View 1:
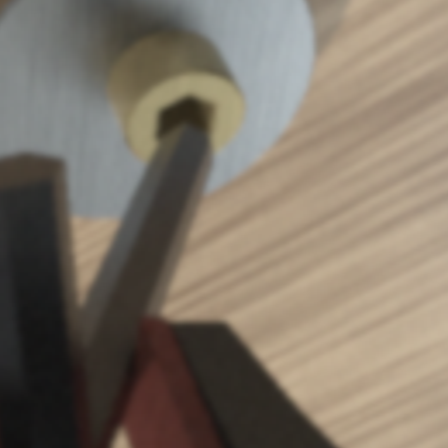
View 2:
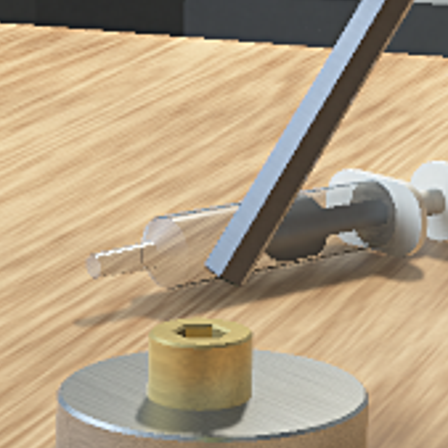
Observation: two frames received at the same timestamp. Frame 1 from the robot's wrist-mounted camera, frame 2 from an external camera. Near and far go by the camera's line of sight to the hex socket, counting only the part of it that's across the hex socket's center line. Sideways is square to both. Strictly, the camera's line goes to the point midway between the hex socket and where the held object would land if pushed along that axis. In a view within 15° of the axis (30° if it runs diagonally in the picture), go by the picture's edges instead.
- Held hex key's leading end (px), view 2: (223,276)
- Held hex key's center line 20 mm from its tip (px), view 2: (305,139)
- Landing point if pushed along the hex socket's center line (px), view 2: (221,331)
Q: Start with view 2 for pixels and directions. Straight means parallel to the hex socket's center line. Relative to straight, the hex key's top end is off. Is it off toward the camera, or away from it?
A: away
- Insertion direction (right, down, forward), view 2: [-0.04, 0.99, 0.12]
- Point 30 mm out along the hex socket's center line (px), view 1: (276,314)
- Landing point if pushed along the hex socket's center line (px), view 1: (168,111)
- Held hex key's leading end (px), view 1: (186,150)
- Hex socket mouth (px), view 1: (185,121)
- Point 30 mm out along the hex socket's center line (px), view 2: (207,94)
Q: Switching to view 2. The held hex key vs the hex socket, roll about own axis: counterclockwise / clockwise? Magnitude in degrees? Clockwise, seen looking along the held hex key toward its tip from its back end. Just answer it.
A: Counterclockwise, 8.4 deg
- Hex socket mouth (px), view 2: (201,331)
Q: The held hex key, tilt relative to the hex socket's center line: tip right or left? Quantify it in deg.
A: Left, 28.9 deg
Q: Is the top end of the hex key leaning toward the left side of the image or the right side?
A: Right side
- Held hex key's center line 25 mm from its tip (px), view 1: (145,250)
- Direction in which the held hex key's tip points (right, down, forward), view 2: [-0.51, 0.86, 0.02]
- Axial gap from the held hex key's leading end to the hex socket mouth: 7.1 mm
